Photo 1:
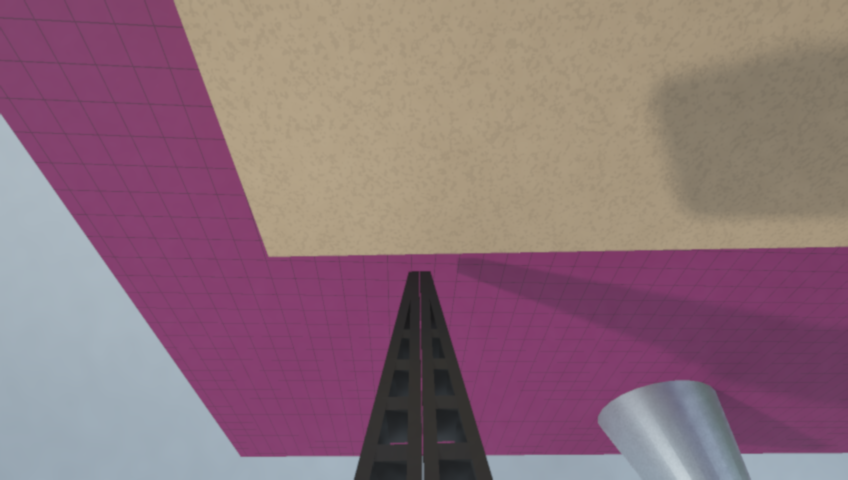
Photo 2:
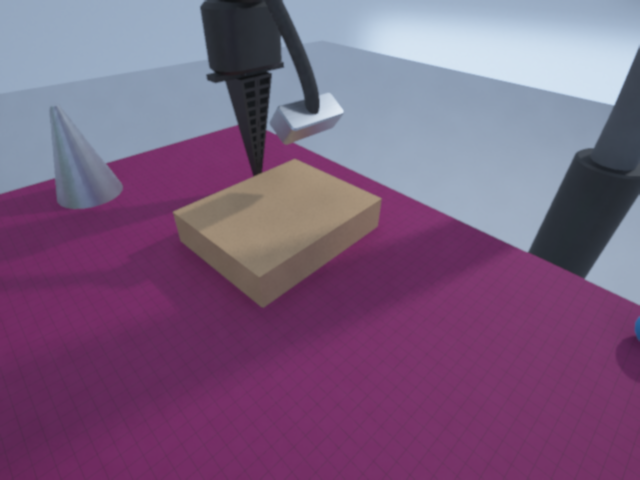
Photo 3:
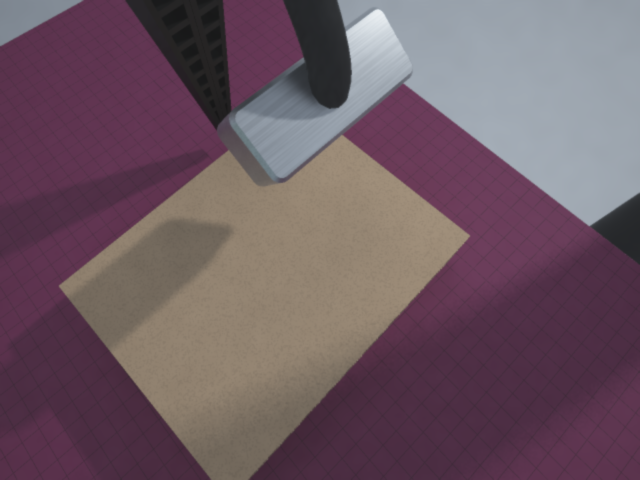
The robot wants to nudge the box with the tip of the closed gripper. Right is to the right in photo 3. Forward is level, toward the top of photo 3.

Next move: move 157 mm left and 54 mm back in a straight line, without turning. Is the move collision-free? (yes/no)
yes
